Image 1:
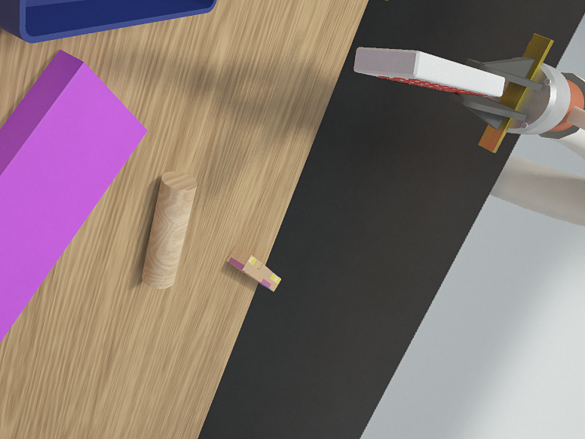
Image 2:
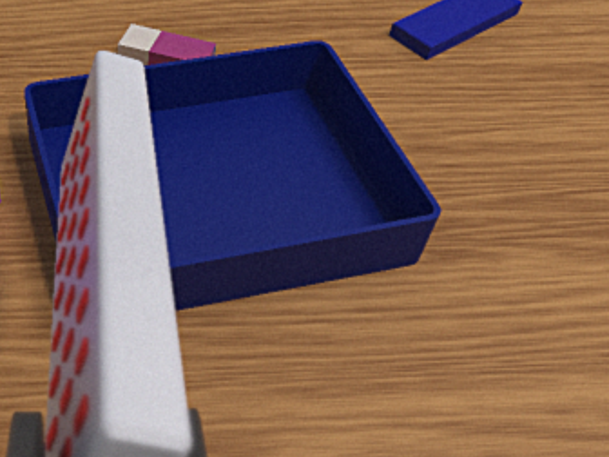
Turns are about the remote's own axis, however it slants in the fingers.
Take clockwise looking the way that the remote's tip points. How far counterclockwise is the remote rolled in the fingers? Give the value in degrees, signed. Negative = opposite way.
-17
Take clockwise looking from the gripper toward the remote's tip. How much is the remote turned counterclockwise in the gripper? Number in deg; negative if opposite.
-17
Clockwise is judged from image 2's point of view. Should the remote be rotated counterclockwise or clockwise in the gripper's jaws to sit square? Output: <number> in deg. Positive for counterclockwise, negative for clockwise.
+17
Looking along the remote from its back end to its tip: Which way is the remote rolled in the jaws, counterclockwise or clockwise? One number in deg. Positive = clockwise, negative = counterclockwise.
+17
